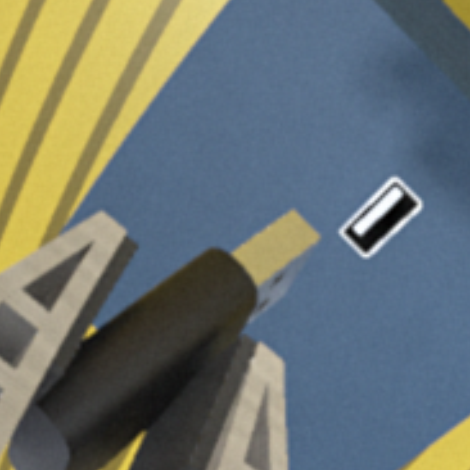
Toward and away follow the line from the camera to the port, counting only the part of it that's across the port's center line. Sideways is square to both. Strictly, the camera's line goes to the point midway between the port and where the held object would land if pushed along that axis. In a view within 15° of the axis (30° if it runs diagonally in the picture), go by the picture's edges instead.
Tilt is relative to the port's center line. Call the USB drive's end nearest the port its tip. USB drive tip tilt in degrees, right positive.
9
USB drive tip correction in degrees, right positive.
-9
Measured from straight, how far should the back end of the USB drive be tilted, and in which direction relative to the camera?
12°, toward the camera
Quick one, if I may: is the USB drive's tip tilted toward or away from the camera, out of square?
Toward
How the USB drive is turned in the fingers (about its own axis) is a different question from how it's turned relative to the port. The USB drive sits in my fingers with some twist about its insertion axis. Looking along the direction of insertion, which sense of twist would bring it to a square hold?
Clockwise
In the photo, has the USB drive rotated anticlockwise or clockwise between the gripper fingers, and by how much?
It has rotated 16° anticlockwise between the fingers.
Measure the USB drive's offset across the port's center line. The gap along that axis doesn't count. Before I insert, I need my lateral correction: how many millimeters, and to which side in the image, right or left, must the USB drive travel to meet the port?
6 mm, right
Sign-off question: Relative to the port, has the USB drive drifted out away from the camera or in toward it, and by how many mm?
In toward the camera, 6 mm
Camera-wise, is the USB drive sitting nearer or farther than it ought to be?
nearer
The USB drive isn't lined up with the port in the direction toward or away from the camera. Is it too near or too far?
Too near
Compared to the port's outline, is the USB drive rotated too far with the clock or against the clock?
against
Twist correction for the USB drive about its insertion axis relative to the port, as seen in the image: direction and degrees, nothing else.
clockwise 7°
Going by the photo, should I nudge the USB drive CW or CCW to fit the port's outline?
Nudge it 7° CW.
